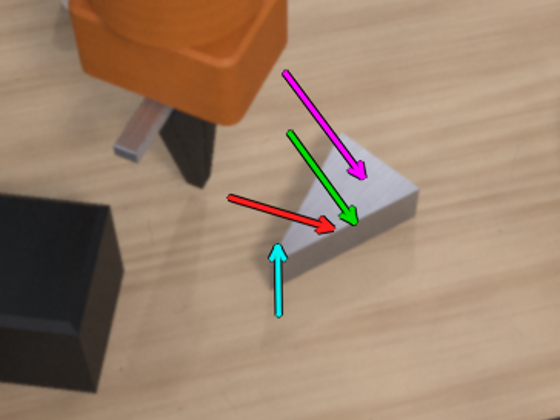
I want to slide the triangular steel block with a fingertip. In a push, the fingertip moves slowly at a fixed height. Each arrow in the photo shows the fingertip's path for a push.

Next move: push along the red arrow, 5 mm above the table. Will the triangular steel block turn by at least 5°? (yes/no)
yes
